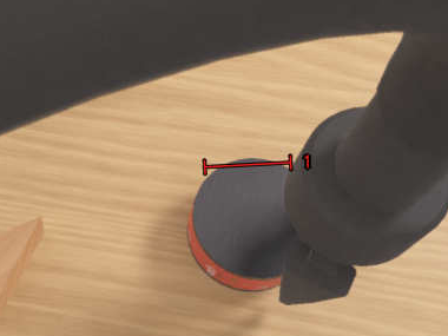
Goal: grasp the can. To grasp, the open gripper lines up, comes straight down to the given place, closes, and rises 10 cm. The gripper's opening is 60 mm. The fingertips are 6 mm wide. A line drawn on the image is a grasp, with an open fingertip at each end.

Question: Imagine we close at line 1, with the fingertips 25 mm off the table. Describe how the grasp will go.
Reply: It slips out as the fingers close.
